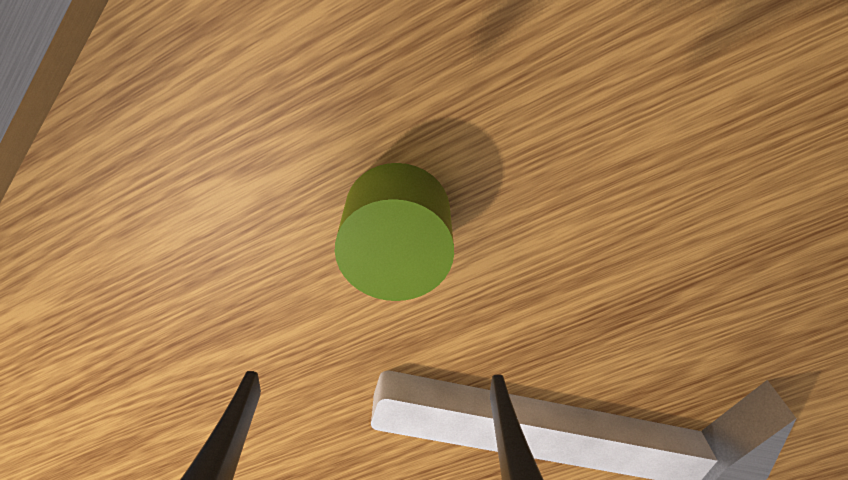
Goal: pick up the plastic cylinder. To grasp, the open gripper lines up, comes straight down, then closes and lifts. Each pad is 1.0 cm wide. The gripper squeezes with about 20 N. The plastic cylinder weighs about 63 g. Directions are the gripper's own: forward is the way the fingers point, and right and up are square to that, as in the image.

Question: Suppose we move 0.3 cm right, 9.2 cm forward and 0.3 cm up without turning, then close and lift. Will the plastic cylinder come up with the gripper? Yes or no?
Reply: Yes

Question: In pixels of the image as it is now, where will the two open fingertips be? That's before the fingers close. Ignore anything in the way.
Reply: (320, 218) and (473, 221)

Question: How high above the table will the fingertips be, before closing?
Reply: 2.2 cm
